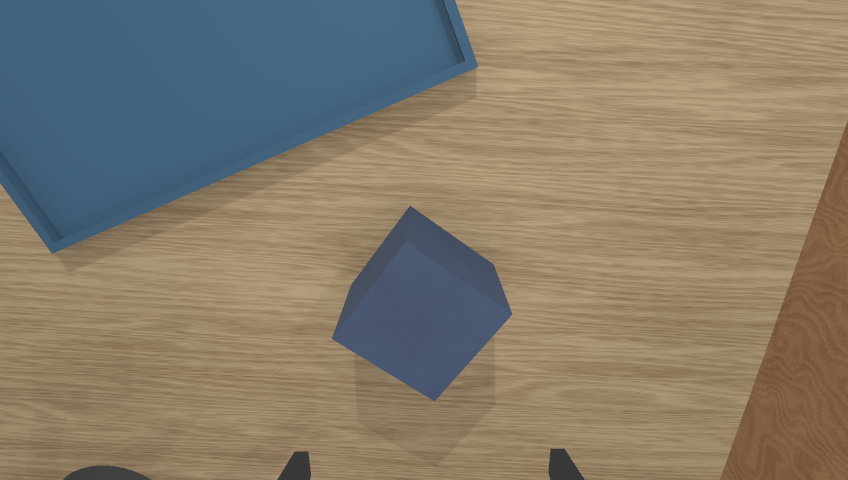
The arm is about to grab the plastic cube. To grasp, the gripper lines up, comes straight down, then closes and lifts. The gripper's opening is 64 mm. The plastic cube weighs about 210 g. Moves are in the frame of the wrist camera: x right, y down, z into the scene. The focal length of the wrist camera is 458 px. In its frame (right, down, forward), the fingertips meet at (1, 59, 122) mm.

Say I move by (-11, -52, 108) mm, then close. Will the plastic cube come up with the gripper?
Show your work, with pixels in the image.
Open fingertips: (342, 254) and (469, 252)
Their height above the table: 37 mm
Way in: clear.
The fingers overlap it by 24 mm from their tips.
They meet a corner or a slope.
That's too steep for friction to hold.
Answer: No.

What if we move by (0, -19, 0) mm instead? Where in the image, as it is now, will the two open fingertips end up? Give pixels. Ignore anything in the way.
(309, 391) and (549, 388)

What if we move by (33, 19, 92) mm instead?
(429, 407) and (566, 406)

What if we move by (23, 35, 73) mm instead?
(407, 461) and (557, 459)

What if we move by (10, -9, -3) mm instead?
(345, 434) and (590, 431)

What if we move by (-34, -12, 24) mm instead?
(222, 390) and (423, 387)
